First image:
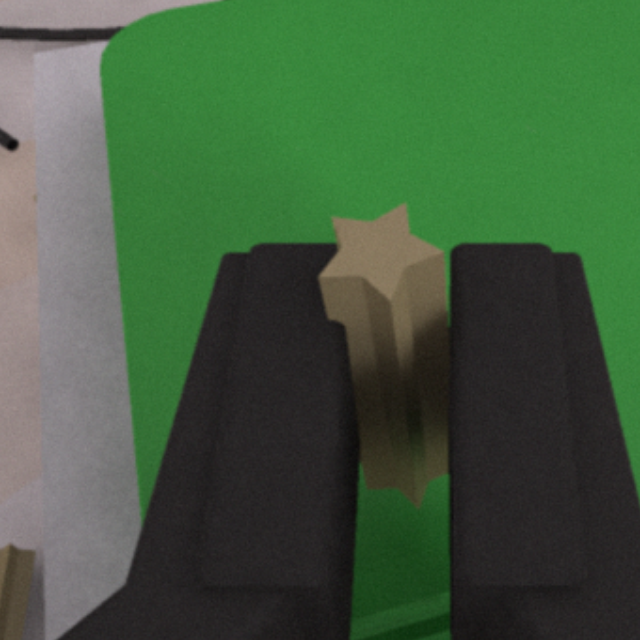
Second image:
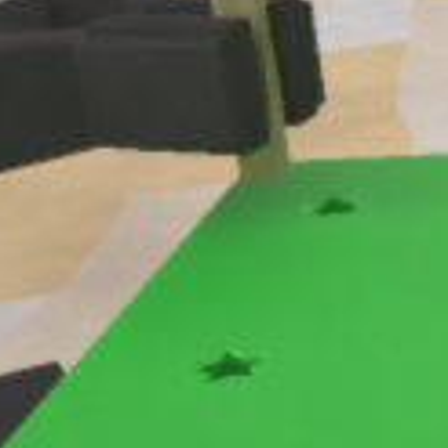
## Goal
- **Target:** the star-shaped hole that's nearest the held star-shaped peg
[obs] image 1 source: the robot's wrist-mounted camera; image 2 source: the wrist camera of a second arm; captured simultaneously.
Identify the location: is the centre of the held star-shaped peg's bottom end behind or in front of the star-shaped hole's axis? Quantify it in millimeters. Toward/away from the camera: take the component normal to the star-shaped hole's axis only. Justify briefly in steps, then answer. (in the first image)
The first image: lower end at [409, 465], star-shaped hole at [388, 396]
The second image: lower end at [265, 177], star-shaped hole at [333, 206]
Let g be the gap along the axis, d the offset away from the first image's camera, and s the offset to the right in the first image
s ≈ 1.6 mm
In the first image it looks -6.2 mm out along the axis: 0.51 g + 0.86 d - 0.01 s = -6.2
In the second image it looks 5.8 mm out along the axis: 0.95 g - 0.15 d - 0.28 s = 5.8
Solving: g = 5.0 mm, d = -10.1 mm
So: In front, 10.1 mm
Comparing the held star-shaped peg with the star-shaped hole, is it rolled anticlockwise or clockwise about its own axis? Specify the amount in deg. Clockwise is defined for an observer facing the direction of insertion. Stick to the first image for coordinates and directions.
Clockwise, 4 degrees
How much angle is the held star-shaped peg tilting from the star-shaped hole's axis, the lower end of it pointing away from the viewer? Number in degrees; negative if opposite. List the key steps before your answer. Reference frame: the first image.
If it were straight, the held star-shaped peg would be seen about 27° from end-on
It's seen about 26° from end-on
Its back end leans 27 - 26 = 1° toward the viewer, so its lower end points away from the viewer
So: 1
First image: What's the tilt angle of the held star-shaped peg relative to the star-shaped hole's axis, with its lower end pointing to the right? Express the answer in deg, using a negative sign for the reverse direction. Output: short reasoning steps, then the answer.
Lower end at [409, 465]
30 mm back along its center line: [379, 258]
If it were straight, that would be at [400, 253]
The difference has a component of 21.2 px to the left
At about 15.31 px/mm, that's 21.2 / 15.31 = 1.4 mm
Its back end leans asin(1.4 / 30) = 3° that way, so its lower end points to the right
So: 3
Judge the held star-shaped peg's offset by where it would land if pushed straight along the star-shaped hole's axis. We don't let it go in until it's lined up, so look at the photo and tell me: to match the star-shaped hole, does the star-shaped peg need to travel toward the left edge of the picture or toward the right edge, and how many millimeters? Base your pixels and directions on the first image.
Toward the left edge, 1.6 mm
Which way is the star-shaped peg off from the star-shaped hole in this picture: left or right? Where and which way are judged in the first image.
right
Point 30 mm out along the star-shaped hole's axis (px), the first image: [374, 192]
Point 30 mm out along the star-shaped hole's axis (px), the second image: [305, 12]
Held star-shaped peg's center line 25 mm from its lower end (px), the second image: [241, 14]
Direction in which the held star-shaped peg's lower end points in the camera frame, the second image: [0.08, 0.90, 0.42]
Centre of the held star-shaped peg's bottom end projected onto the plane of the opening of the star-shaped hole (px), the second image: [270, 207]
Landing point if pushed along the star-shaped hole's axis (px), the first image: [410, 490]
